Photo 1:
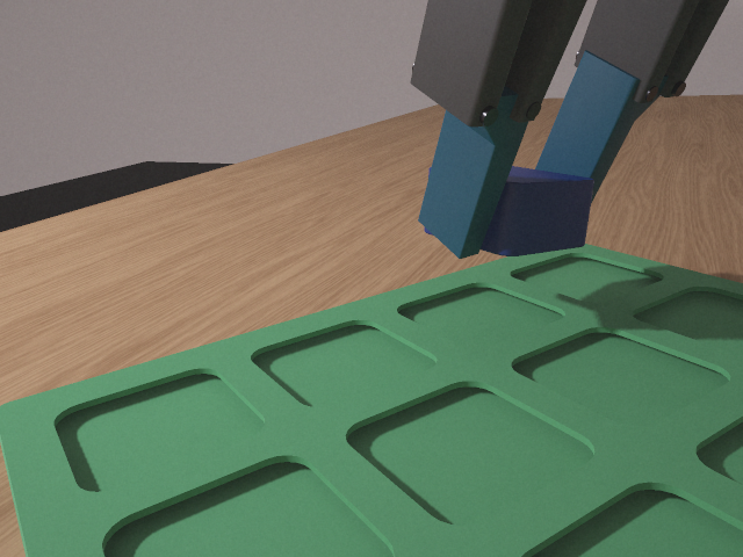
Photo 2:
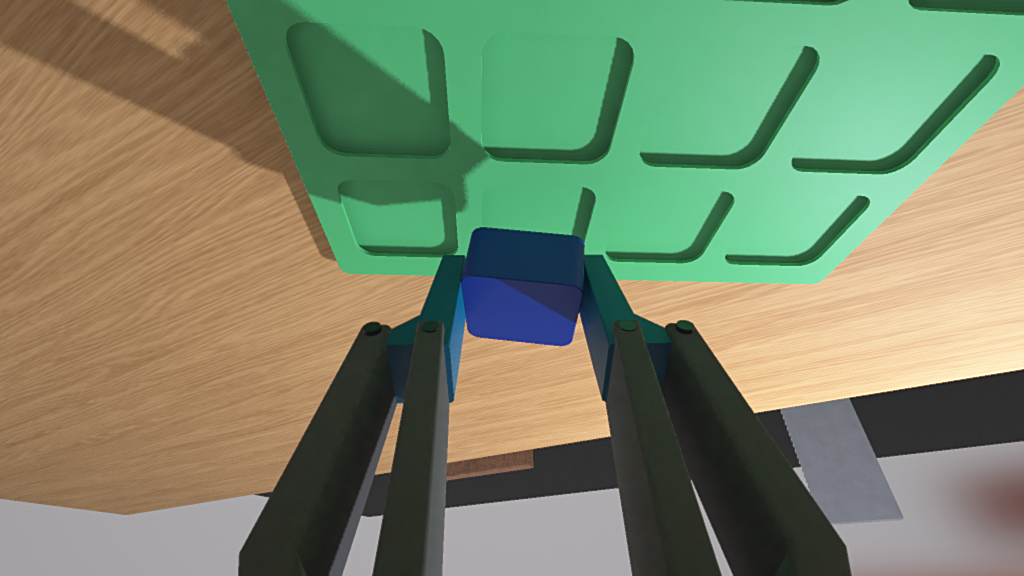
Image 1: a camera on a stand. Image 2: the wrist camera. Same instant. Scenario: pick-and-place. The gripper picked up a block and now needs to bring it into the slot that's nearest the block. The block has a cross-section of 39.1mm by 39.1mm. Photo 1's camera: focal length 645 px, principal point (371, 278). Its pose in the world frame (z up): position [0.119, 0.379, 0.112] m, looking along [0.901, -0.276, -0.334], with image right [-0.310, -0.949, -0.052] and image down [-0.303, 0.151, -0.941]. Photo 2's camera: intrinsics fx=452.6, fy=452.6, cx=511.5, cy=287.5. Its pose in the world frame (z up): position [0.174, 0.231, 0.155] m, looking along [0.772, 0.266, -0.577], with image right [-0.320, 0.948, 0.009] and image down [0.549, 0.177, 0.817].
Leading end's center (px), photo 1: (502, 238)
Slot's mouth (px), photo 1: (478, 311)
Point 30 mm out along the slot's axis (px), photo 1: (479, 225)
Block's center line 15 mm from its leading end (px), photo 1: (508, 192)
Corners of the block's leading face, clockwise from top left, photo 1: (417, 231), (499, 223), (591, 246), (507, 258)
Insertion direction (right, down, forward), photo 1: [0.05, 0.94, 0.33]
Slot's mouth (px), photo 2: (535, 226)
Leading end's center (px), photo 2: (526, 266)
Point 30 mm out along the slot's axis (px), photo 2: (538, 285)
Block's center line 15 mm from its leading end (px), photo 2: (522, 299)
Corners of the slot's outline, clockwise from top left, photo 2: (481, 183), (599, 187), (579, 260), (482, 258)
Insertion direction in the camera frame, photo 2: [-0.01, -0.82, 0.58]
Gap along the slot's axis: 26 mm
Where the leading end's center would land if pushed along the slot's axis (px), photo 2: (524, 216)
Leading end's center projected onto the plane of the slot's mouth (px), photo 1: (501, 312)
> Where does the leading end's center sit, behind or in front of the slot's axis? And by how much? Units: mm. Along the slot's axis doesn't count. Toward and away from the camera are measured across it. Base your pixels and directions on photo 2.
6 mm in front
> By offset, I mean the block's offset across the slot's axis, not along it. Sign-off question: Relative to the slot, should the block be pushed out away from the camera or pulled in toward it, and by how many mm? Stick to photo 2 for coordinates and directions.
Out away from the camera, 6 mm
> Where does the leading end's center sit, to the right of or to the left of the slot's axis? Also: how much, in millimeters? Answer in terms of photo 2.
4 mm left
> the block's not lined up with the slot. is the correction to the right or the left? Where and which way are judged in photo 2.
to the right
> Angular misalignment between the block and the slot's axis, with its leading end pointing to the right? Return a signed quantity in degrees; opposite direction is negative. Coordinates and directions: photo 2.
7.3
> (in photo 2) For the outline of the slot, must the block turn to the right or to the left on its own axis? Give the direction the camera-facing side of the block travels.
Right
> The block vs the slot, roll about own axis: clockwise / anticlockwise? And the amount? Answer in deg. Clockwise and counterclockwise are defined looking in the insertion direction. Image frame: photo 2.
2.6 degrees anticlockwise
